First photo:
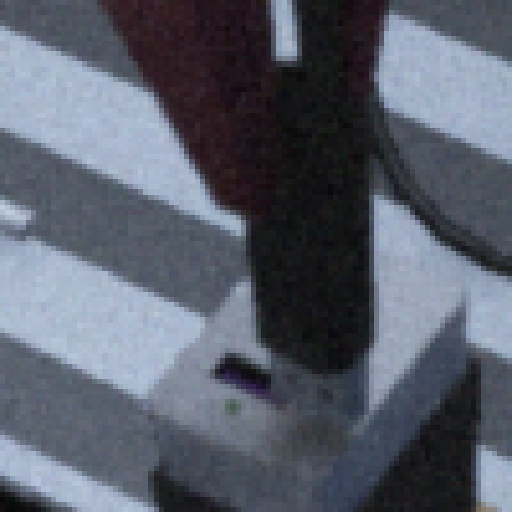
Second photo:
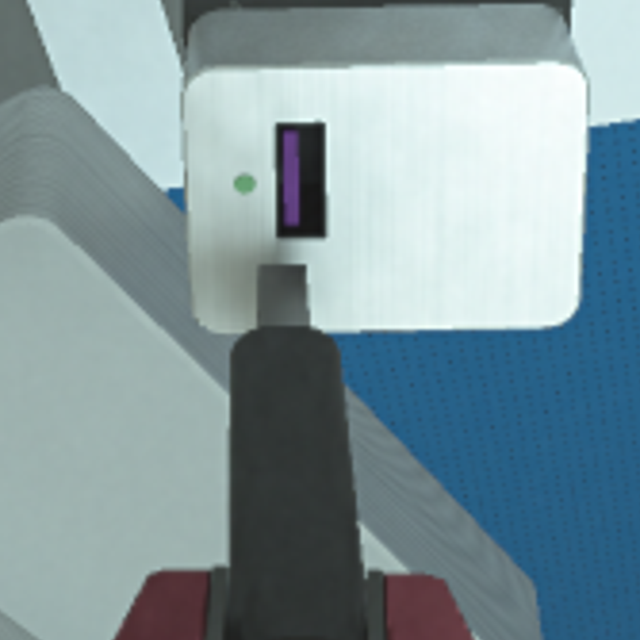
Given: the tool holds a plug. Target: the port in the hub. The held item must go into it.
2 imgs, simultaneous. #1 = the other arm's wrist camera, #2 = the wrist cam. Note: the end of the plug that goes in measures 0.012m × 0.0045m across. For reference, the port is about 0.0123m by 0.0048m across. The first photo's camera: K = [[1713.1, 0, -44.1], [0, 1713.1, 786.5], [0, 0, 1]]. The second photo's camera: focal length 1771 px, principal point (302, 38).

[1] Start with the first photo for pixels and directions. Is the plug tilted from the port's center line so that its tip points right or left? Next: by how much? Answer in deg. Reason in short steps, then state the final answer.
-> Tip at (320, 404)
30 mm back along its center line: (307, 226)
If it were straight, that would be at (302, 230)
The difference has a component of 5.2 px right
At about 9.24 px/mm, that's 5.2 / 9.24 = 0.6 mm
Its back end leans asin(0.6 / 30) = 1° that way, so its tip points left
Final answer: 1° left
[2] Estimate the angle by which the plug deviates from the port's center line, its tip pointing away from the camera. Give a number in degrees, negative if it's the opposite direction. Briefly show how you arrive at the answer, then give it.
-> Tip at (320, 404)
30 mm back along its center line: (307, 226)
If it were straight, that would be at (302, 230)
The difference has a component of 3.9 px away from the camera
At about 6.62 px/mm, that's 3.9 / 6.62 = 0.6 mm
Its back end leans asin(0.6 / 30) = 1° that way, so its tip points towards the camera
Final answer: -1
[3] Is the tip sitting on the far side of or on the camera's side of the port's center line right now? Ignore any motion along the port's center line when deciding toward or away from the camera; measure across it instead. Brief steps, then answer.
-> The first photo: tip at (320, 404), port at (255, 379)
The second photo: tip at (280, 318), port at (300, 181)
Let g be the gap along the axis, d the offset away from the first photo's camera, and s the offset to the right in the first photo
s ≈ 7.8 mm
In the first photo it looks -4.5 mm out along the axis: 0.65 g + 0.76 d - 0.02 s = -4.5
In the second photo it looks 12.7 mm out along the axis: 0.45 g - 0.58 d + 0.68 s = 12.7
Solving: g = 4.3 mm, d = -9.4 mm
Final answer: Camera's side
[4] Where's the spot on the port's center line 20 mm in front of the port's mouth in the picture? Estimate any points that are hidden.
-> (239, 272)
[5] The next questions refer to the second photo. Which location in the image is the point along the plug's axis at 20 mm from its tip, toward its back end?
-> (287, 445)
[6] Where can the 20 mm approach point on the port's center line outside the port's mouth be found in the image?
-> (303, 291)
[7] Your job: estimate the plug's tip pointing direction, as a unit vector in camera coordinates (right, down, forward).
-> [-0.04, -0.38, 0.92]
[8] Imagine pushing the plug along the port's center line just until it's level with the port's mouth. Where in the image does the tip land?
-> (280, 295)
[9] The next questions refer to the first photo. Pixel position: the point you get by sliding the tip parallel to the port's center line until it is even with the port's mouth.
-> (322, 425)
